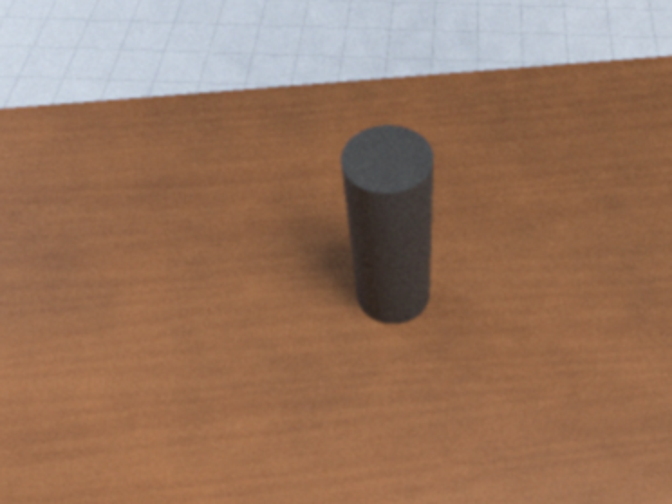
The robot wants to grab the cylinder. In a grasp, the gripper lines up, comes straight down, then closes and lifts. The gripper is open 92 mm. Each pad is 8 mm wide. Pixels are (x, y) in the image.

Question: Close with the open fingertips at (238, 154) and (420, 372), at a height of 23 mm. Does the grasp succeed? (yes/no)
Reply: no
